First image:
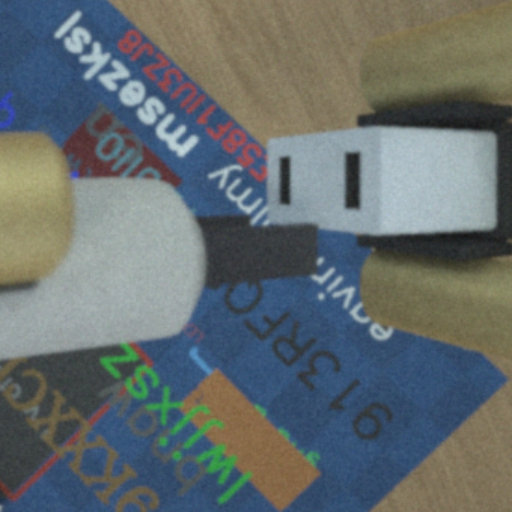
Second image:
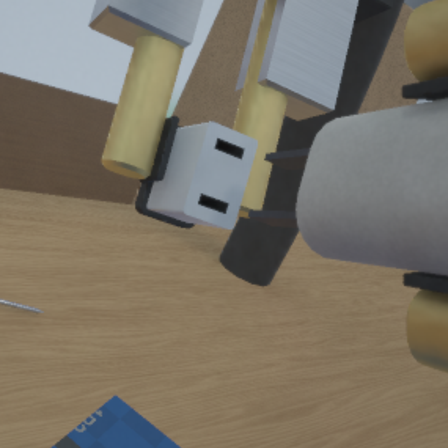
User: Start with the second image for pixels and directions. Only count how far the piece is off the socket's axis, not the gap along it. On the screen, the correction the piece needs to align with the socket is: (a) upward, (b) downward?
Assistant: (a) upward
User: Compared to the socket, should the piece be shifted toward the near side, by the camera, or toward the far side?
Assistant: Toward the near side, 8 mm.
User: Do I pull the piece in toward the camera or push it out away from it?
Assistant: Pull it in toward the camera, 8 mm.
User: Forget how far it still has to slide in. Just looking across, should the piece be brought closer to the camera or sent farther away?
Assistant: closer
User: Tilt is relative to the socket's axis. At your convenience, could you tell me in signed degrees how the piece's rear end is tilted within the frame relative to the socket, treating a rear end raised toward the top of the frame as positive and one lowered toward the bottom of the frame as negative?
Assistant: +2°
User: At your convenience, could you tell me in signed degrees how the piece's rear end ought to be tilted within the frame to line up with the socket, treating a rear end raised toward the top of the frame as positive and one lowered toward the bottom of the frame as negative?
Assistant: -2°
